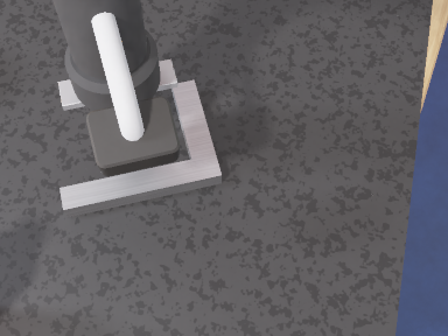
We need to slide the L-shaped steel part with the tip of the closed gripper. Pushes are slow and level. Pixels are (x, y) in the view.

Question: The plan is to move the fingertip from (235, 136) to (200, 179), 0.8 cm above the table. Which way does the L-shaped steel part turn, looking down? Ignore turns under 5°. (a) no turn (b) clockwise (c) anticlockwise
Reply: b
